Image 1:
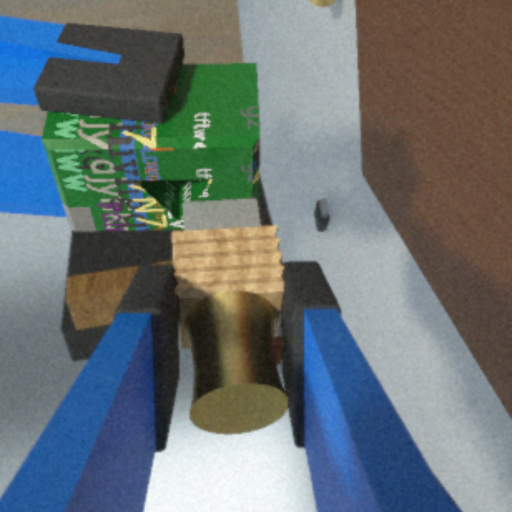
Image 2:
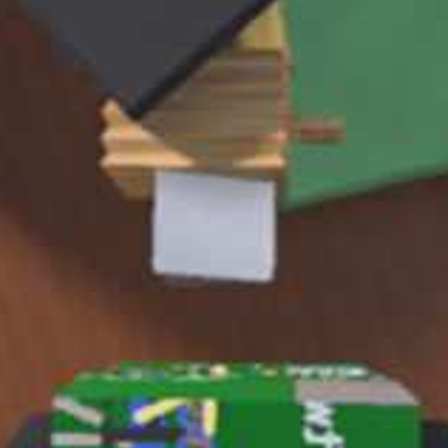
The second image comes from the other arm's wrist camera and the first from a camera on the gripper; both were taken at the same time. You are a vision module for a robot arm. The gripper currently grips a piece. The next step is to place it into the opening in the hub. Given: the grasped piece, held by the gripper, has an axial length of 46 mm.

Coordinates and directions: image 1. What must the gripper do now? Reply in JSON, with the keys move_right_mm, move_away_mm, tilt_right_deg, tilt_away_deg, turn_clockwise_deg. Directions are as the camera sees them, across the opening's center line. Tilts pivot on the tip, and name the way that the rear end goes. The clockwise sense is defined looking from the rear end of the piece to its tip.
{"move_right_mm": -10.2, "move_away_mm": 7.5, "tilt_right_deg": -5, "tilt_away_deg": 0, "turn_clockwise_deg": -3}
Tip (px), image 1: [219, 212]
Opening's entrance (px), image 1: [175, 194]
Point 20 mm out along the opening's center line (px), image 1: [171, 264]
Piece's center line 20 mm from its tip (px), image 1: [227, 289]
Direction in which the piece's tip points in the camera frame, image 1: [-0.11, -0.76, 0.64]
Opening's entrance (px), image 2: [249, 370]
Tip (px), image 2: [198, 279]
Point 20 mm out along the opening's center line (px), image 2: [252, 201]
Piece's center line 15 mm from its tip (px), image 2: [201, 164]
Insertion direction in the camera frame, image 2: [-0.02, 1.00, -0.05]
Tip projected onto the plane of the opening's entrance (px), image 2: [196, 365]
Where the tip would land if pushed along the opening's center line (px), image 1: [219, 175]

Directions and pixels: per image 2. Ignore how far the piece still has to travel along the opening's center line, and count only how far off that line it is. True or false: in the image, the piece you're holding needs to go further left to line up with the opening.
False

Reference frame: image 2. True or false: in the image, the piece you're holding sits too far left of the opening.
True
